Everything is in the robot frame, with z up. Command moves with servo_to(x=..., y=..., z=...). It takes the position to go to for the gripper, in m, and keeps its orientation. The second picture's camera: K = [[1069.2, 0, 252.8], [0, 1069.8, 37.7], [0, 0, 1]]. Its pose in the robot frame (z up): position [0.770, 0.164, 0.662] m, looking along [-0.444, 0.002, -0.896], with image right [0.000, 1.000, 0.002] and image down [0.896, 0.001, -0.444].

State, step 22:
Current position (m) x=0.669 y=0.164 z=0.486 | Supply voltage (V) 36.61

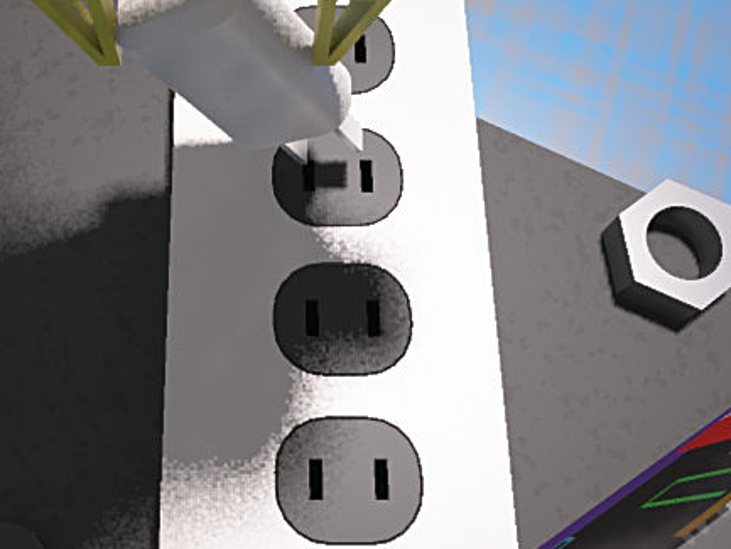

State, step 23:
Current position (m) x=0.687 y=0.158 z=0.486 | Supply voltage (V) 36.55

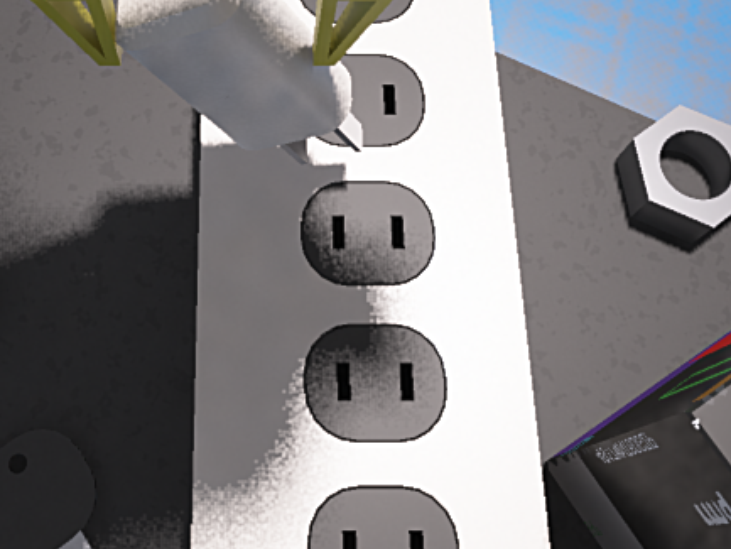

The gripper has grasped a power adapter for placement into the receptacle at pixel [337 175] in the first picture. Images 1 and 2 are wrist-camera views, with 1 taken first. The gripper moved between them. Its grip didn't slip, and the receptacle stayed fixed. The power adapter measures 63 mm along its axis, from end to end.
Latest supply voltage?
36.55 V
